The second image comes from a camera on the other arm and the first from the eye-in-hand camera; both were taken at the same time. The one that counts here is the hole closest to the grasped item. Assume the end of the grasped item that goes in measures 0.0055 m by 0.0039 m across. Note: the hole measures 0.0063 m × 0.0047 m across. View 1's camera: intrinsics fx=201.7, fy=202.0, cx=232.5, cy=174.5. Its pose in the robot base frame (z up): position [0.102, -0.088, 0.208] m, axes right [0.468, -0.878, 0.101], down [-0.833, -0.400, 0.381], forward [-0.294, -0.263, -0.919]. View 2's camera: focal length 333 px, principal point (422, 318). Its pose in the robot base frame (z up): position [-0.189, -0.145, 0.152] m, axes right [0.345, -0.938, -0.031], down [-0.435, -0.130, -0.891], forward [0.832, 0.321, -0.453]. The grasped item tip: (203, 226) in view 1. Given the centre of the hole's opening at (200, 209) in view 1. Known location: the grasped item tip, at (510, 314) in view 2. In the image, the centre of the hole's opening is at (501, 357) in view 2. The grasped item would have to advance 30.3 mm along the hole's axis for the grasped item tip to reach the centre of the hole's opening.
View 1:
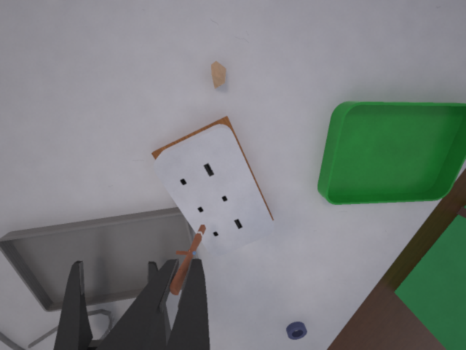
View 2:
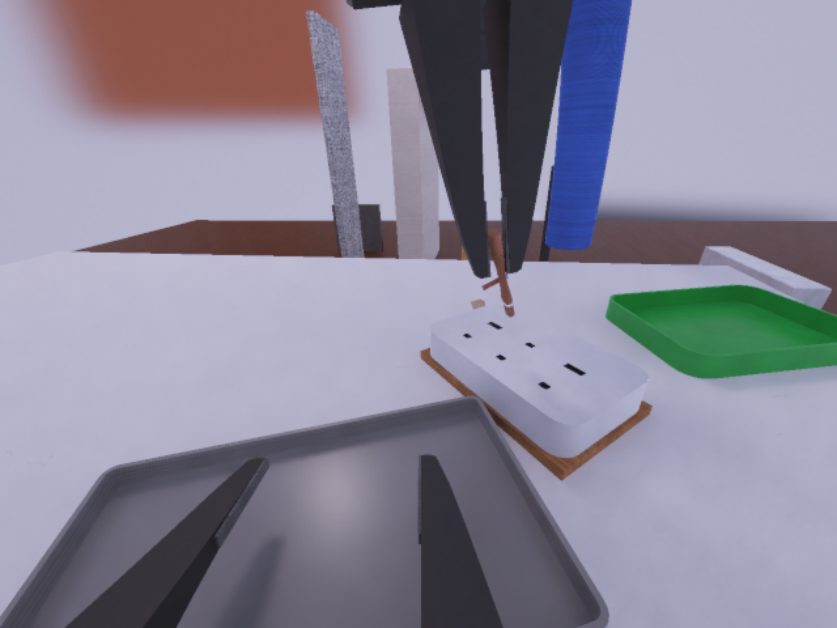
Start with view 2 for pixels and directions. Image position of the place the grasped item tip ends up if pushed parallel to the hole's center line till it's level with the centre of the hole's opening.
(506, 355)
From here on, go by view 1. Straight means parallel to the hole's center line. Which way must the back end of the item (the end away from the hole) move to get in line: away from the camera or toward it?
Toward it
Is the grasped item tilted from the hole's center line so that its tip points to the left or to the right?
Right
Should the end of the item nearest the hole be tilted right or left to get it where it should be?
left
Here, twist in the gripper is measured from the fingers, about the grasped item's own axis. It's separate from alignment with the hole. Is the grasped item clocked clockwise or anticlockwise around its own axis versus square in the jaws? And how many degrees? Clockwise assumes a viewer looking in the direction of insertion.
Can't tell exactly from this view: somewhere between 1° clockwise and 49° anticlockwise. I'd look again from closer, or from another side.
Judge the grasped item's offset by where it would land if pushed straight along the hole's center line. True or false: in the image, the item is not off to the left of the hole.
True
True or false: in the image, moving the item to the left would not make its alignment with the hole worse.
True
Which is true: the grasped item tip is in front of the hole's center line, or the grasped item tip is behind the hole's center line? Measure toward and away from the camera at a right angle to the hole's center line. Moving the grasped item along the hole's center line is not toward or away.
In front
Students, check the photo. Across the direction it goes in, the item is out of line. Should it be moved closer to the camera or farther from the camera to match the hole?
Farther
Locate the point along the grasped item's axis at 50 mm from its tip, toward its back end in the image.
(178, 281)
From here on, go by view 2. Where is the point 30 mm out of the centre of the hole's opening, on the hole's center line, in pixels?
(504, 316)
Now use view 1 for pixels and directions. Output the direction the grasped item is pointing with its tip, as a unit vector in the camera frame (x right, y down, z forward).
[0.22, -0.52, 0.82]
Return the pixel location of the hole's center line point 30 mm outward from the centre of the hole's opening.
(198, 228)
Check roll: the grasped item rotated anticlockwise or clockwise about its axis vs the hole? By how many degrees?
Unclear from this view: probably between 25° clockwise and 25° anticlockwise. I'd look again from closer, or from another side.
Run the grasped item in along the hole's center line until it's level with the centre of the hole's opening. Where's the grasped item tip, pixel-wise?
(204, 208)
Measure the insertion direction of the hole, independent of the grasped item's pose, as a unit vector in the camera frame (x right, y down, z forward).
[-0.10, -0.38, 0.92]
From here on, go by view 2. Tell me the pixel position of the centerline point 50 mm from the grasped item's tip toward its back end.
(494, 243)
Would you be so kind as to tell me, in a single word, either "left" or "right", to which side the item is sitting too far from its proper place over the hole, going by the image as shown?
right
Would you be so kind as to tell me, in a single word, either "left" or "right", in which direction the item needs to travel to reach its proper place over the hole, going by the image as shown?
left
